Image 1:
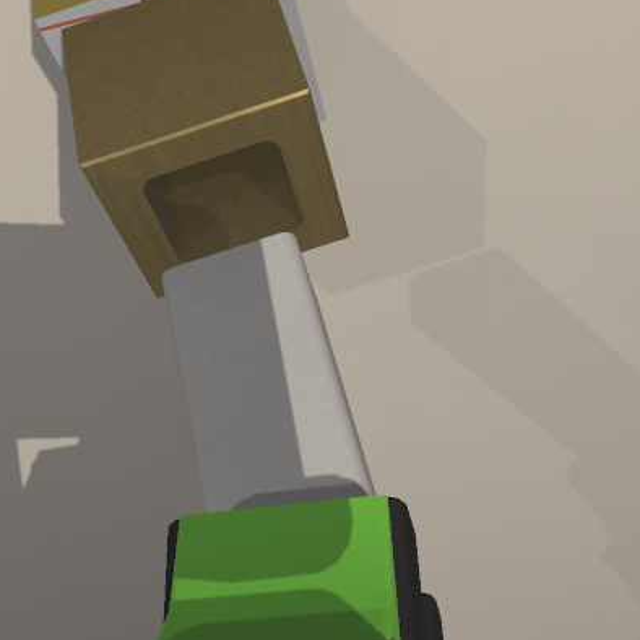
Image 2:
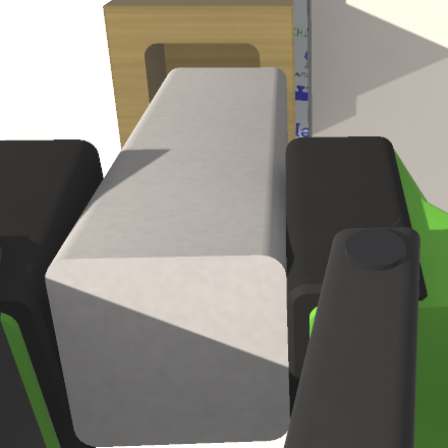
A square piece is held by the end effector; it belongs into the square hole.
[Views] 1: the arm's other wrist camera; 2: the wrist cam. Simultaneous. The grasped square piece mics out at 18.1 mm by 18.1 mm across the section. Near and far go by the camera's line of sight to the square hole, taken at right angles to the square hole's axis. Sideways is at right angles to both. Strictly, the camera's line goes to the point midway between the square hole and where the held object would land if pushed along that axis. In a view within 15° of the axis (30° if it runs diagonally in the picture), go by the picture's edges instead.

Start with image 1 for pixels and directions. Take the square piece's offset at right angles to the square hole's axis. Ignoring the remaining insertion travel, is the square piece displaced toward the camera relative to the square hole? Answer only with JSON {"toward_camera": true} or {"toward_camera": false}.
{"toward_camera": false}
